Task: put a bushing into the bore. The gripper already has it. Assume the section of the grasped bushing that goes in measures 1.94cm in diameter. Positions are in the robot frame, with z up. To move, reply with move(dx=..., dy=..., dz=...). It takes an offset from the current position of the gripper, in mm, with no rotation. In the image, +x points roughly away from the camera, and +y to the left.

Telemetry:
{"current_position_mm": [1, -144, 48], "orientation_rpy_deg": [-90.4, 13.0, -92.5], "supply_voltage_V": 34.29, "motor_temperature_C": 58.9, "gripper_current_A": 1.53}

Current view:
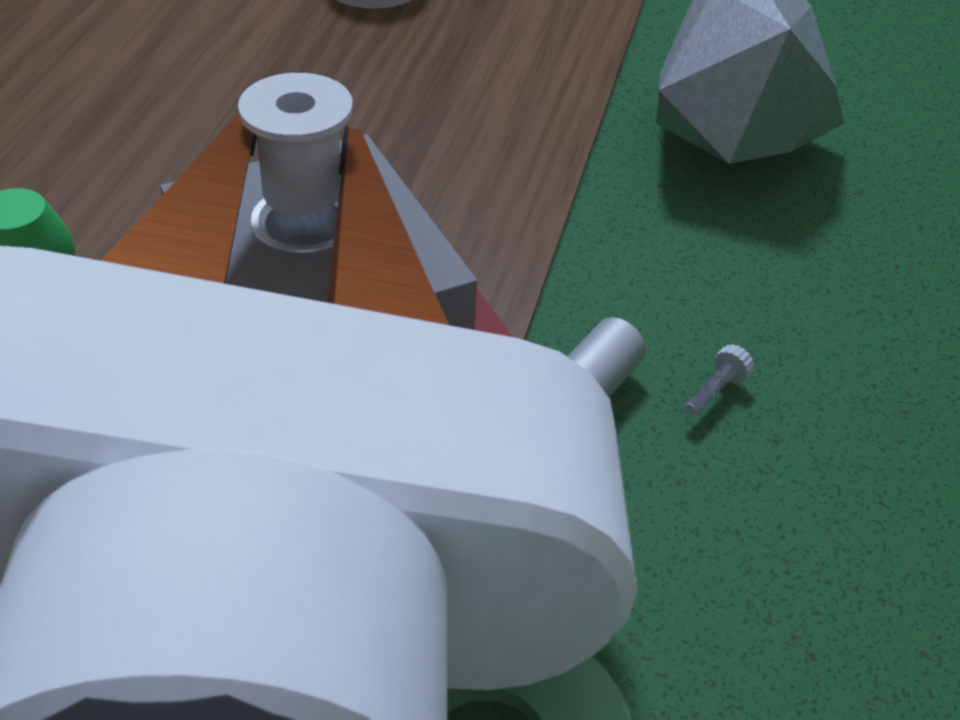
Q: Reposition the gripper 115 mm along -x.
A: move(dx=-115, dy=0, dz=0)
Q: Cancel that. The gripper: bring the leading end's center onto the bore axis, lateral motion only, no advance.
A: move(dx=0, dy=0, dz=0)
